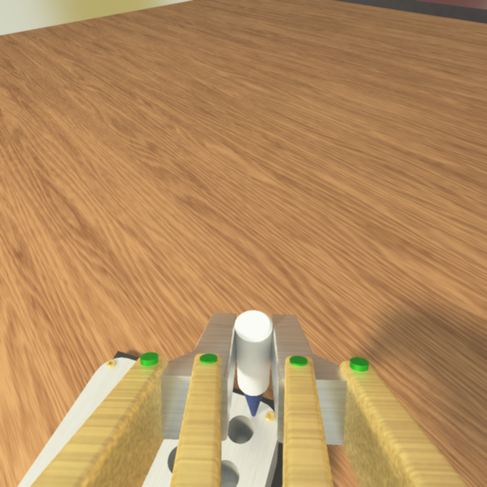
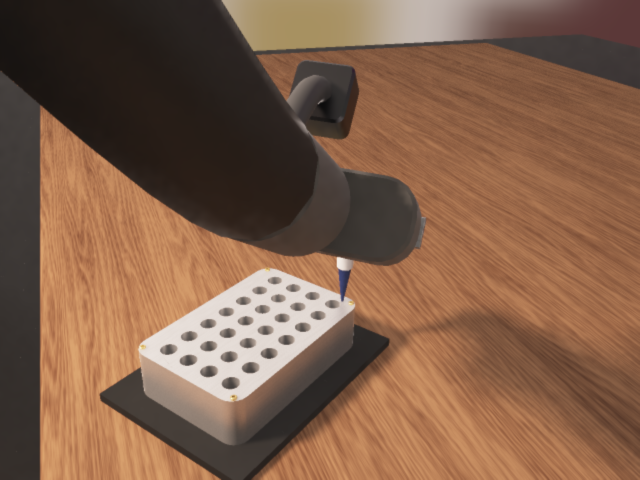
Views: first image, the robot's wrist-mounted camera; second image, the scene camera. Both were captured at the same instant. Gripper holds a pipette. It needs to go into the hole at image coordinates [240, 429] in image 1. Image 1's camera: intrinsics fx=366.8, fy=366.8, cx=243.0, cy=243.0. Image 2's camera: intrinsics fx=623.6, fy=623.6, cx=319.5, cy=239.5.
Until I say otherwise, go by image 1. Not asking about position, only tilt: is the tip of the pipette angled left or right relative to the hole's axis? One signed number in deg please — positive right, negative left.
-1
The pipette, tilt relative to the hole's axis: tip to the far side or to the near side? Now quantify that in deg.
0°
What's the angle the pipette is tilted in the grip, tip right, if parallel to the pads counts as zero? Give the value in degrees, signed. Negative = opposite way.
0
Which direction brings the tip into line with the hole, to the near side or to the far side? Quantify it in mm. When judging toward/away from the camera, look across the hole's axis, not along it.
near side, 6 mm
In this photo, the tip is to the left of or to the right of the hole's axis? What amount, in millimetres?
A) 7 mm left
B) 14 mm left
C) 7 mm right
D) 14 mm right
C
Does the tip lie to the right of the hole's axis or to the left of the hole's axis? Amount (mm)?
right, 7 mm
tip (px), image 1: [253, 414]
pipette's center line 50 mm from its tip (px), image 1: [253, 356]
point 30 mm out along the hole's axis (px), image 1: [236, 399]
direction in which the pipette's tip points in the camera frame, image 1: [0.02, 0.74, 0.68]
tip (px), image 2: [342, 301]
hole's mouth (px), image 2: [332, 304]
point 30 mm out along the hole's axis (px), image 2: [334, 271]
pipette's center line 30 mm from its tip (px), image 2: [344, 268]
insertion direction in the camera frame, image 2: [-0.02, 0.89, 0.46]
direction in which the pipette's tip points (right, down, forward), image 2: [-0.05, 0.88, 0.47]
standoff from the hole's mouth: 0 mm
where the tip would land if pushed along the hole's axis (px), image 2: [342, 301]
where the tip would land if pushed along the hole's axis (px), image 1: [253, 414]
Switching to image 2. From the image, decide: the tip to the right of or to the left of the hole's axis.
right
